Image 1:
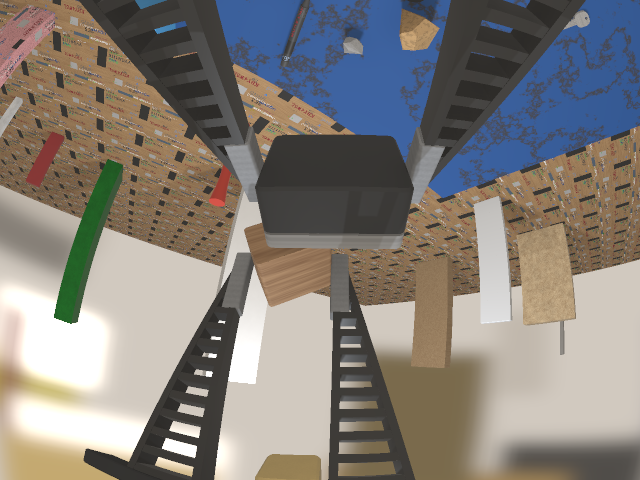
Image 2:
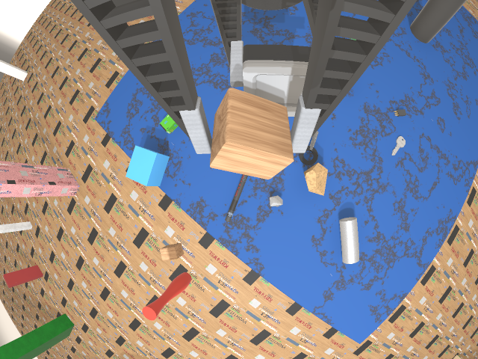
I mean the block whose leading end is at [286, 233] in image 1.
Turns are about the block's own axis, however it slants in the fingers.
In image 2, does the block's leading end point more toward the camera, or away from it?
away
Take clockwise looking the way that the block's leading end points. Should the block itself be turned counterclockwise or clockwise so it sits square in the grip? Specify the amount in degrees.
counterclockwise, 26 degrees
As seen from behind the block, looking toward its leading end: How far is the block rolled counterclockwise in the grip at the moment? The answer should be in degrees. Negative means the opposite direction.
-26
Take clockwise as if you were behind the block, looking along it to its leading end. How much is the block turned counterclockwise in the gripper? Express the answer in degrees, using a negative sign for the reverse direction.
-26
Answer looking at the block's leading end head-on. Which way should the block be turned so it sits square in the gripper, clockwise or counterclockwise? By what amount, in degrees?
clockwise, 26 degrees
